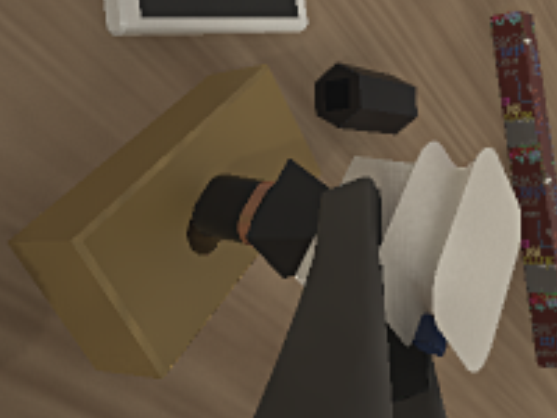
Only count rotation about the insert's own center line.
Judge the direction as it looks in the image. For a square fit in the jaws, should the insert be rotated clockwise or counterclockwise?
clockwise
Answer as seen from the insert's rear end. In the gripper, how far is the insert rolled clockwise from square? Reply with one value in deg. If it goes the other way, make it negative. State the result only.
-17.3
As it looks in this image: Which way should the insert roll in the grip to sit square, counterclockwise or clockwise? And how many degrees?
clockwise, 17.3°
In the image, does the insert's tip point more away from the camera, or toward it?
away
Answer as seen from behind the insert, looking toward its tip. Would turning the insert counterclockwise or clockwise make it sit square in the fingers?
clockwise
